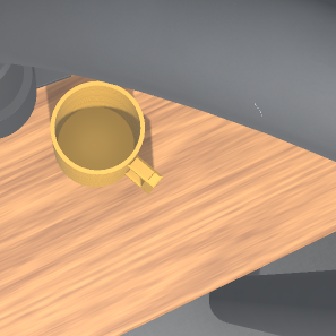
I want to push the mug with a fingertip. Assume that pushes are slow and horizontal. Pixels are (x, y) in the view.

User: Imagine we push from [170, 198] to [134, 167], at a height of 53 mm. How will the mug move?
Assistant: It slides along with almost no turn.
